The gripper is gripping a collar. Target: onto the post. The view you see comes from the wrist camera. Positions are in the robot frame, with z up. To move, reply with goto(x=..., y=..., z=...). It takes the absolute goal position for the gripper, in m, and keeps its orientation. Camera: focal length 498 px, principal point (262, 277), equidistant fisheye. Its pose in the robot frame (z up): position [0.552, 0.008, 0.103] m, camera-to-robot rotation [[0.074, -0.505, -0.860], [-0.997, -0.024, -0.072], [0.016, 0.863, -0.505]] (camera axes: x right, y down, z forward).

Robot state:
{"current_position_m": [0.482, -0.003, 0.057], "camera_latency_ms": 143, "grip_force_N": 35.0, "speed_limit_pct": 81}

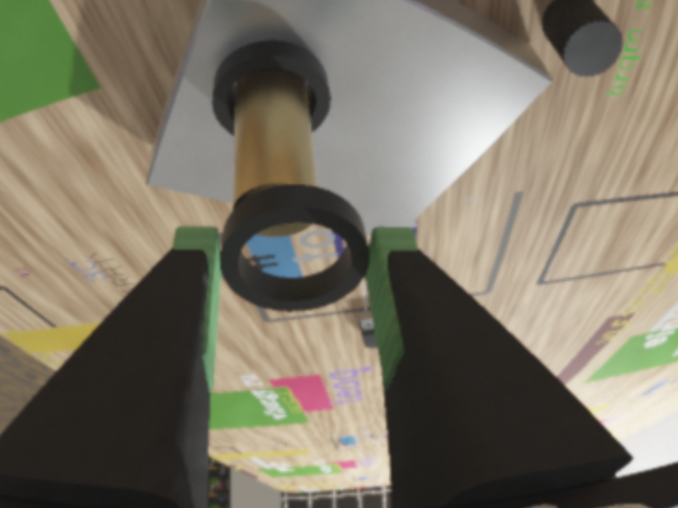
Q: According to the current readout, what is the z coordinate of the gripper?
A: 0.057
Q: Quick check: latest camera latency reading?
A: 143 ms
